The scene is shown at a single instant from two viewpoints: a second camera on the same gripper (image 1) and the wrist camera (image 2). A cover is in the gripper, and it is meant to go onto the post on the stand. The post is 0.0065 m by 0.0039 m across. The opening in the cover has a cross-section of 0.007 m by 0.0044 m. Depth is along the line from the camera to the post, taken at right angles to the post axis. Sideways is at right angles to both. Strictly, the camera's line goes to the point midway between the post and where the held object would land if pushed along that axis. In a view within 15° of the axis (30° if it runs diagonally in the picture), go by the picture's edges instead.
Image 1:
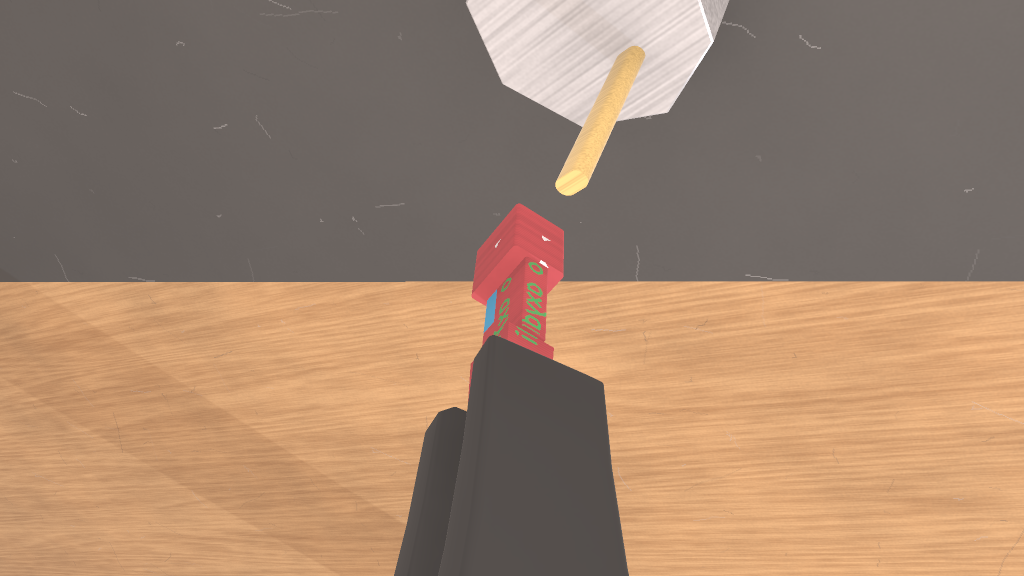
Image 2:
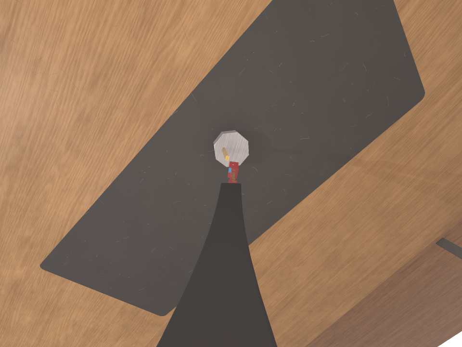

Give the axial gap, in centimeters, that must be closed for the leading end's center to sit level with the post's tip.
2.11 cm
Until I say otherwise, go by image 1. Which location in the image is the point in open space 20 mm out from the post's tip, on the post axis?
(535,259)
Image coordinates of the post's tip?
(571,183)
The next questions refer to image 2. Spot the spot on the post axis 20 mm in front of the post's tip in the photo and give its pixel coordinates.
(229,163)
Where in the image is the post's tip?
(227,158)
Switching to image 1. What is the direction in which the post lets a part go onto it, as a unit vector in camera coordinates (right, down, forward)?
[0.32, -0.66, 0.68]
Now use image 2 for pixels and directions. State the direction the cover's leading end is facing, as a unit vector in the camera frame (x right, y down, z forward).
[0.05, -0.59, 0.81]
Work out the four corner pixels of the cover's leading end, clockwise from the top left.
(229,161), (238,162), (236,171), (228,170)
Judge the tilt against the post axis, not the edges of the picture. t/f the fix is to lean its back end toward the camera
true
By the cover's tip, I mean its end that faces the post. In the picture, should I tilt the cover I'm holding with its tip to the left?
Yes
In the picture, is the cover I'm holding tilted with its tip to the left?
No
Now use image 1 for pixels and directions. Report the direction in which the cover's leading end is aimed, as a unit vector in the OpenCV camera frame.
[0.05, -0.59, 0.81]
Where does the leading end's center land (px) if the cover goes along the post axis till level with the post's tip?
(559,161)
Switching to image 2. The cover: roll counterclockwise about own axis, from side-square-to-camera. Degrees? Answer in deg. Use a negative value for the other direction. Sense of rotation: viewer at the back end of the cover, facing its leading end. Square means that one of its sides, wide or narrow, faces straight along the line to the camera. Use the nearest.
-5
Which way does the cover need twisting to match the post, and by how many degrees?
Clockwise, 10°
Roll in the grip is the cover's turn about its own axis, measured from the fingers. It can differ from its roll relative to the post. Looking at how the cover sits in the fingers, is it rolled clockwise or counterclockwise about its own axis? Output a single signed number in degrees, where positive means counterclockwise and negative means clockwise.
-7
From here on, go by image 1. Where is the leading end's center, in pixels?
(520,241)
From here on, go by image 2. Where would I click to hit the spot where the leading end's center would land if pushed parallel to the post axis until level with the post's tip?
(230,160)
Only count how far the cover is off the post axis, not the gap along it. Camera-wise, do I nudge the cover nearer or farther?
nearer
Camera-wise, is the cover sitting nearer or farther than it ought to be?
farther
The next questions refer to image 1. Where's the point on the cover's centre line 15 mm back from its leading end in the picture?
(516,299)
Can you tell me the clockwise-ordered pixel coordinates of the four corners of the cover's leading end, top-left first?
(518,201), (565,230), (522,279), (475,252)
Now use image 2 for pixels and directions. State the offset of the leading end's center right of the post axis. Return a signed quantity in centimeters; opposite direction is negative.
0.25
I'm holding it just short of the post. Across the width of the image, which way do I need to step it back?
To the left.
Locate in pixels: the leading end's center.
(233,166)
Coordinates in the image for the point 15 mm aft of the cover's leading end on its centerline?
(232,175)
